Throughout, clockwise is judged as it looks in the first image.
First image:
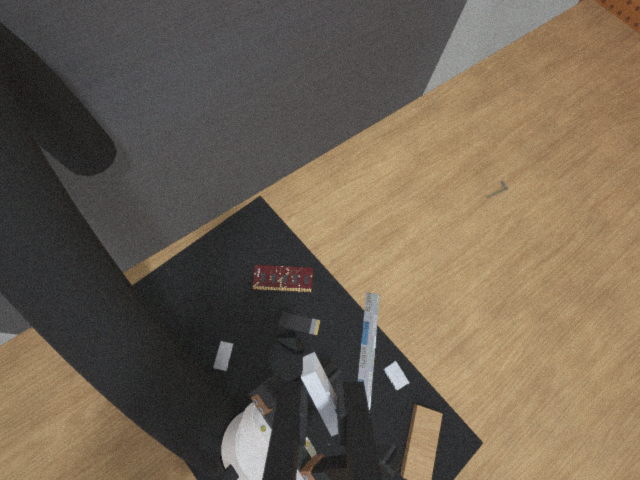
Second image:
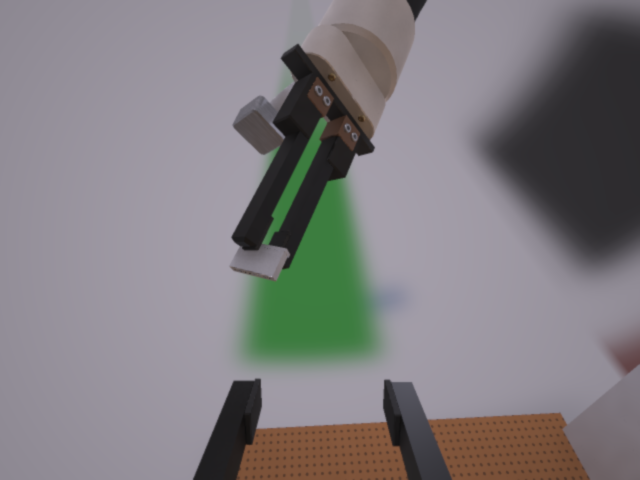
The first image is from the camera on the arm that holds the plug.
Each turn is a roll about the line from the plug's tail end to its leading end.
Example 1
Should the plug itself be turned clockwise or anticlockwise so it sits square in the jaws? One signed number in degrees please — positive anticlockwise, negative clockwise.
-25
